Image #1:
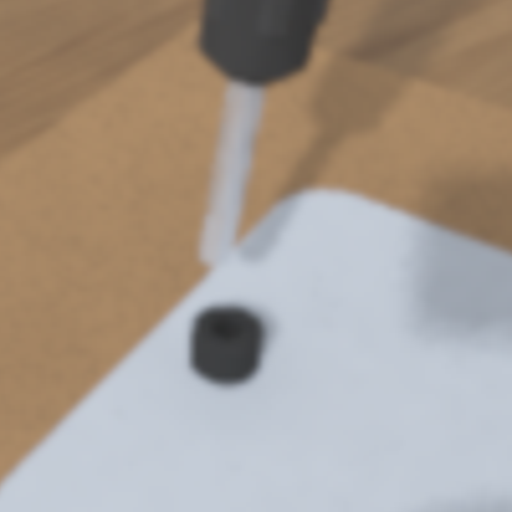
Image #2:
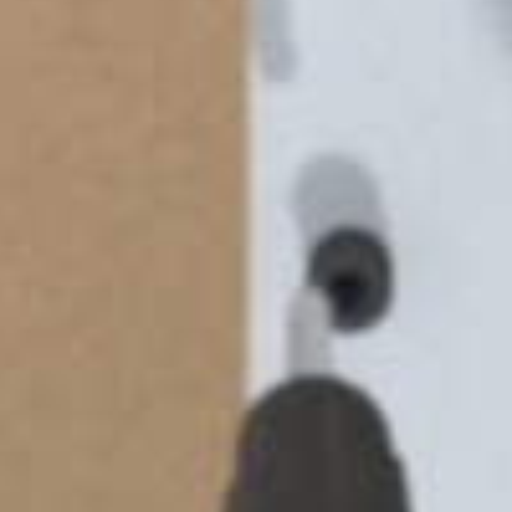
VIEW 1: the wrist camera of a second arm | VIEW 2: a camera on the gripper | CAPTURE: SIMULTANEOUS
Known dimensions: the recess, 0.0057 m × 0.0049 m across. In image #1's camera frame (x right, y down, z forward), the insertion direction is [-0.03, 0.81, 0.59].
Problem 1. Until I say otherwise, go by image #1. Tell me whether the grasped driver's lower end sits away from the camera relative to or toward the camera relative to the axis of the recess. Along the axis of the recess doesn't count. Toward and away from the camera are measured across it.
away
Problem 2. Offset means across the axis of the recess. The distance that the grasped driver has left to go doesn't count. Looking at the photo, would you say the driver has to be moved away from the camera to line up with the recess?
No
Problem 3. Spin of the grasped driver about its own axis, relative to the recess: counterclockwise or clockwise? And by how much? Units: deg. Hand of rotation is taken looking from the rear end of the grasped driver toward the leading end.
Hard to tell from this view: probably between 14° clockwise and 15° counterclockwise. I'd look again from closer, or from another side.
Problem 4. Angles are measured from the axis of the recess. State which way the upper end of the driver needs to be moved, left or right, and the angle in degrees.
Left, 4 degrees
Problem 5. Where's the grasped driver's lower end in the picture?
(214, 258)
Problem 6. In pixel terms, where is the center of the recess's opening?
(228, 326)
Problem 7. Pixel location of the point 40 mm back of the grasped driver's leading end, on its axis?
(257, 31)
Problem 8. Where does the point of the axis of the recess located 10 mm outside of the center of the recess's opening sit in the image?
(234, 276)
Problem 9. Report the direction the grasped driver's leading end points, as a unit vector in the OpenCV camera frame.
[-0.09, 0.79, 0.61]
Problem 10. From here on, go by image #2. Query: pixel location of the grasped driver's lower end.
(307, 306)
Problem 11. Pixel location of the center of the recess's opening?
(348, 291)
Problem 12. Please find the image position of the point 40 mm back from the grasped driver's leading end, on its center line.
(314, 465)
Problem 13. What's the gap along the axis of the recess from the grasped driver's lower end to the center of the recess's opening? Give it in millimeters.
10.2 mm
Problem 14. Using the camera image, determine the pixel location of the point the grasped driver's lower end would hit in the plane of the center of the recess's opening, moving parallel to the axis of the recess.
(312, 275)
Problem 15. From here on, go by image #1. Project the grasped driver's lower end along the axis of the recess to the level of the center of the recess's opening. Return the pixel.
(209, 308)
